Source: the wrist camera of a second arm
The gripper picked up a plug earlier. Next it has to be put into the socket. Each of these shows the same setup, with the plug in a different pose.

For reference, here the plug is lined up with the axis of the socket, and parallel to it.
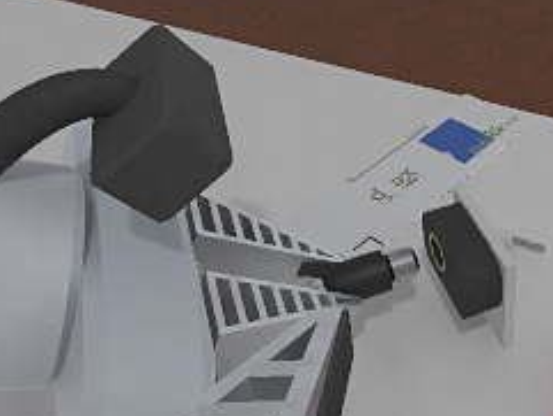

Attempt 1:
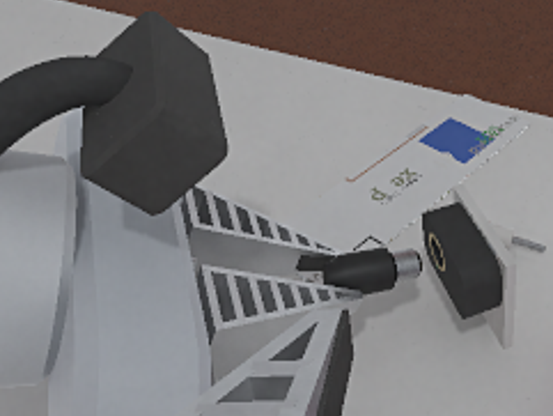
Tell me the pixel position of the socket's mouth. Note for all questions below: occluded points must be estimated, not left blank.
(437, 252)

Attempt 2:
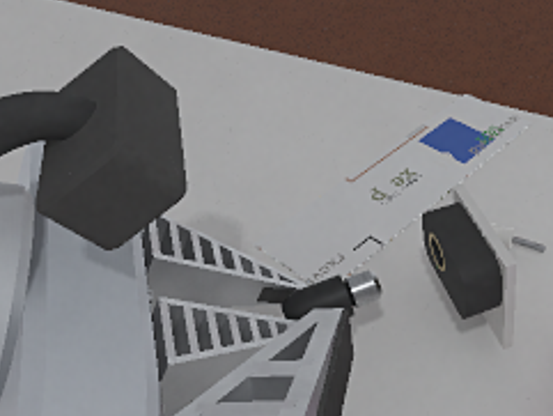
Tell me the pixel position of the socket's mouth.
(437, 252)

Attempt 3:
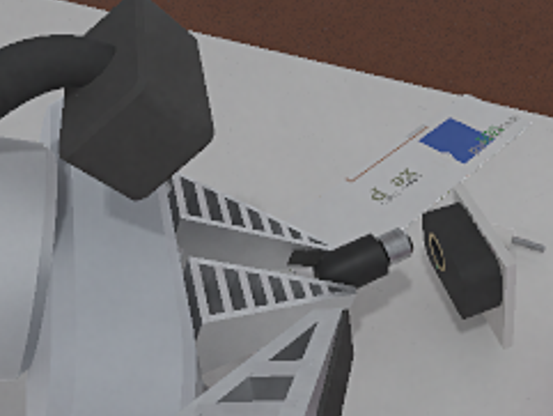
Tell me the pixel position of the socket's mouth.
(437, 252)

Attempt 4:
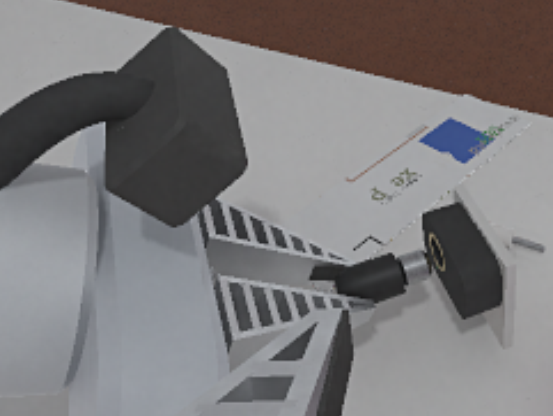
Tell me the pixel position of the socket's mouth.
(437, 252)

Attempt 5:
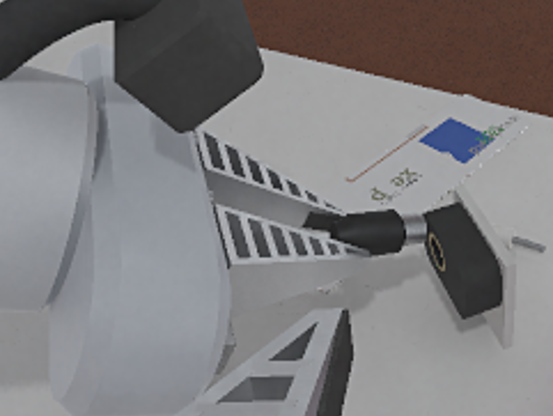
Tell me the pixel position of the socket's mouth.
(437, 252)

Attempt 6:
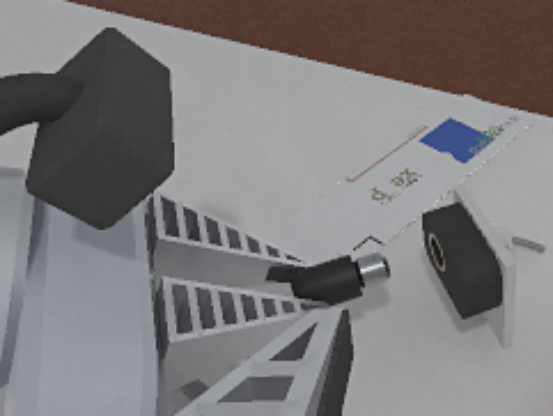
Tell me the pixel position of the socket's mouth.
(437, 252)

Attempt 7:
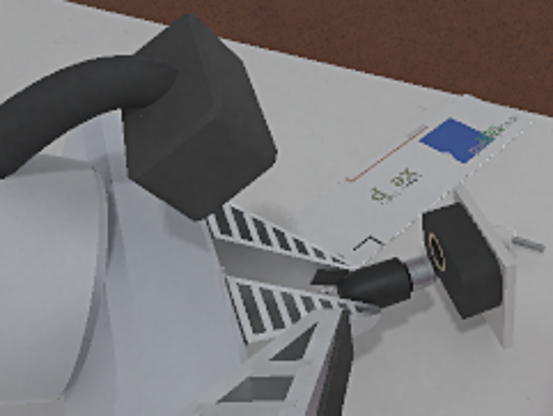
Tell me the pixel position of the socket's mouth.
(437, 252)
